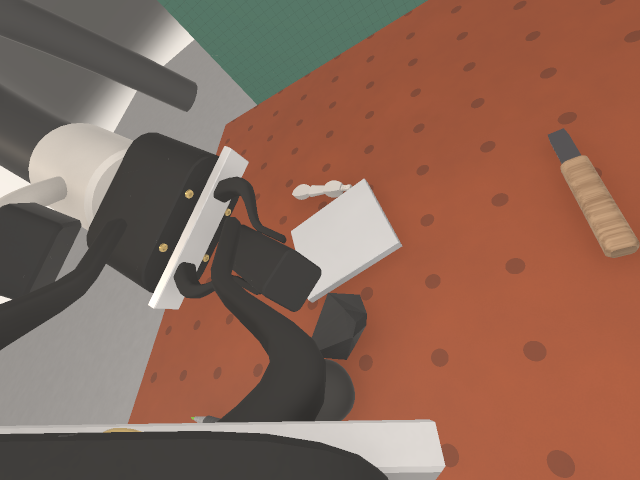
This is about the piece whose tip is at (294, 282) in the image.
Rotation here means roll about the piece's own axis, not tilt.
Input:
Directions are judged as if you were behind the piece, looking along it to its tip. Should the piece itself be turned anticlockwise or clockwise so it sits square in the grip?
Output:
clockwise
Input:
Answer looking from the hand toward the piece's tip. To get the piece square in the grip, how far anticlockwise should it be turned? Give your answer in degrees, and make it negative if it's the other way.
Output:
-9.1
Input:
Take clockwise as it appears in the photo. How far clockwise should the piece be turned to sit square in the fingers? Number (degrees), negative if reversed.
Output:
-9.1
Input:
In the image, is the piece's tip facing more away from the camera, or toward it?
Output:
toward
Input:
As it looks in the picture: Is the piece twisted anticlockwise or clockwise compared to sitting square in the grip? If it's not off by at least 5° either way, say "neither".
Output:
clockwise
